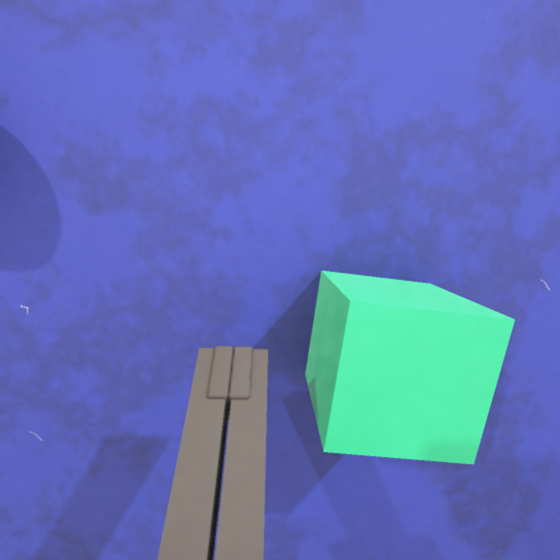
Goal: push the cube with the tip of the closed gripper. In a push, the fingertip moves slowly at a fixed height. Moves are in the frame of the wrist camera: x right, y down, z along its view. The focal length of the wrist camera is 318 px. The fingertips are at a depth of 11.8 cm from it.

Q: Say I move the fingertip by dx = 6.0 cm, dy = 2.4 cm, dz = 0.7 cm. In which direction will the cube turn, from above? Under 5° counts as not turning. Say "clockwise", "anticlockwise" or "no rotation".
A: anticlockwise

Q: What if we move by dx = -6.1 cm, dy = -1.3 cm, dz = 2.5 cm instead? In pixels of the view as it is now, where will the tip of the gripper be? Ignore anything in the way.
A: [105, 316]

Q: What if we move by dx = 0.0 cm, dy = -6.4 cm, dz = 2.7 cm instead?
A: [243, 204]

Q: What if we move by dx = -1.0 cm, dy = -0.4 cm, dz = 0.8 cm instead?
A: [211, 343]

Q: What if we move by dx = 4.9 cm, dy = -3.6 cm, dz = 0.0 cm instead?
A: [366, 262]

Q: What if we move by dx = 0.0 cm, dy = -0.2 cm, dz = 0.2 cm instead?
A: [236, 353]

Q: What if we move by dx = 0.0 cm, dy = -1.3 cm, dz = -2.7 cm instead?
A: [221, 337]

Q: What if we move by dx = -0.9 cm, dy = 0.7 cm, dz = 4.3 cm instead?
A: [229, 351]
